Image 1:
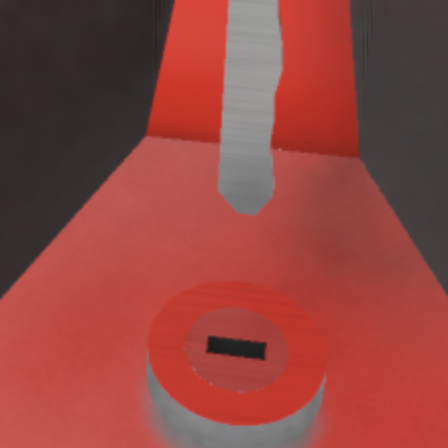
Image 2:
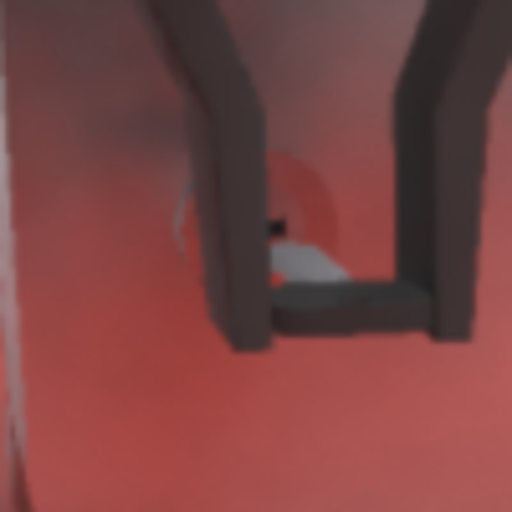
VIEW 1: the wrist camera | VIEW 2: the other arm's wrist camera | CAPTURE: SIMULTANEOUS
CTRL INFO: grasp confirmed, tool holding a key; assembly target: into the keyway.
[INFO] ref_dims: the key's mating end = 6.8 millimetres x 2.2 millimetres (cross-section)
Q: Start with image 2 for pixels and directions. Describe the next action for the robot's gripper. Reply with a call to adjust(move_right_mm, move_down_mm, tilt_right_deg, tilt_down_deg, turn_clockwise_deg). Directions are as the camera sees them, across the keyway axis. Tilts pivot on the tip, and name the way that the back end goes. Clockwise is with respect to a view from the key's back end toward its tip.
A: adjust(0.0, 0.0, 0, 0, 0)
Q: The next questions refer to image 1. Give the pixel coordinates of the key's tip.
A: [246, 207]
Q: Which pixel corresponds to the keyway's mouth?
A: [236, 348]
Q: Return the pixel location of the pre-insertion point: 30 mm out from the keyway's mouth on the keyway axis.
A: [250, 155]
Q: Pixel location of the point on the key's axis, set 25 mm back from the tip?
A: [260, 21]
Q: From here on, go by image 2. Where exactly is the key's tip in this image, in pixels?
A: [285, 252]
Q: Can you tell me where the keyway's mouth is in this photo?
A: [259, 229]
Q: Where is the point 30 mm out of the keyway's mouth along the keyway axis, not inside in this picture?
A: [294, 261]
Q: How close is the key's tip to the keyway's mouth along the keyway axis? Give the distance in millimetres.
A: 22.5 mm
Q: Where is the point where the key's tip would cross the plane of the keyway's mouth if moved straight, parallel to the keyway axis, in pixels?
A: [259, 229]
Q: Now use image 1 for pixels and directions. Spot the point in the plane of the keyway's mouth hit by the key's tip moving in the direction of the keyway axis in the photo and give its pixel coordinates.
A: [236, 348]
